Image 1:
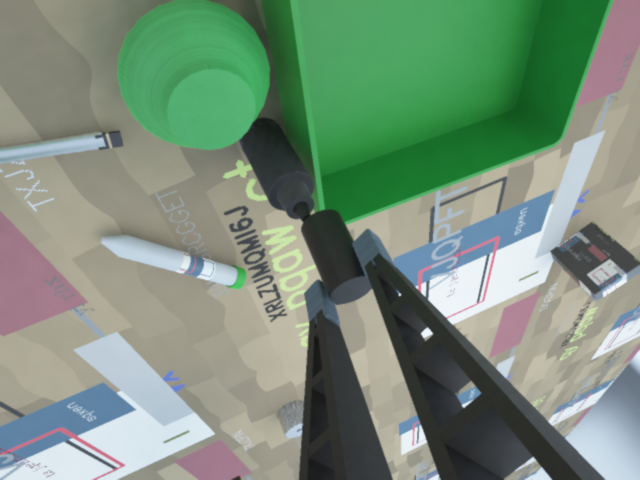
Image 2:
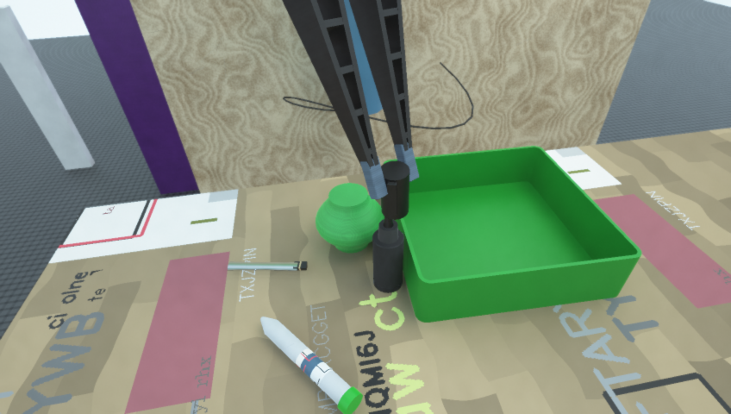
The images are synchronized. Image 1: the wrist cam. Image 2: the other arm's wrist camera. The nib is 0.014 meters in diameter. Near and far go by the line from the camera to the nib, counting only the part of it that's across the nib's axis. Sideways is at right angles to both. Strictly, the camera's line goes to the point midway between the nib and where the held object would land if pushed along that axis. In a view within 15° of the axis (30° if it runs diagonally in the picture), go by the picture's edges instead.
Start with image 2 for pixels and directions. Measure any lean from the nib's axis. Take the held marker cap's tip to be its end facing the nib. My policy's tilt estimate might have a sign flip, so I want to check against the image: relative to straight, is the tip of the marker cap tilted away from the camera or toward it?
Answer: The tip is tilted away from the camera.
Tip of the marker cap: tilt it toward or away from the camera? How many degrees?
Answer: Toward, 7°
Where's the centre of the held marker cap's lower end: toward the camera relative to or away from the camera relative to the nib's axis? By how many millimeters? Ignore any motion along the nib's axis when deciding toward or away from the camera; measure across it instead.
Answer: 1 mm away
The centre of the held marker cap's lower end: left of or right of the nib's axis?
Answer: Right
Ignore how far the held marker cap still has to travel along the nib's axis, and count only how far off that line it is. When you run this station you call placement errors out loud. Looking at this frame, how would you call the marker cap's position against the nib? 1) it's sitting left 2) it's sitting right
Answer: 2
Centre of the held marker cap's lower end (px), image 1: [321, 223]
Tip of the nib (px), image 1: [306, 218]
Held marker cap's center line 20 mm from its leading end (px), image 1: [339, 262]
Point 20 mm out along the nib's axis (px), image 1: [325, 252]
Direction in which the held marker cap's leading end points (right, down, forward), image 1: [-0.34, -0.76, 0.55]
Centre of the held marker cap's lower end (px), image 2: [395, 209]
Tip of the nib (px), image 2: [388, 216]
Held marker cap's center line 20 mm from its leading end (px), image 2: [394, 187]
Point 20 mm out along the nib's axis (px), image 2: [388, 191]
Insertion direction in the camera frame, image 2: [0.03, 0.78, 0.62]
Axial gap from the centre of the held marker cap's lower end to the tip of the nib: 5 mm
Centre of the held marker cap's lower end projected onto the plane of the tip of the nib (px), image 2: [394, 215]
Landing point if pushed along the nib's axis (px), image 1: [316, 215]
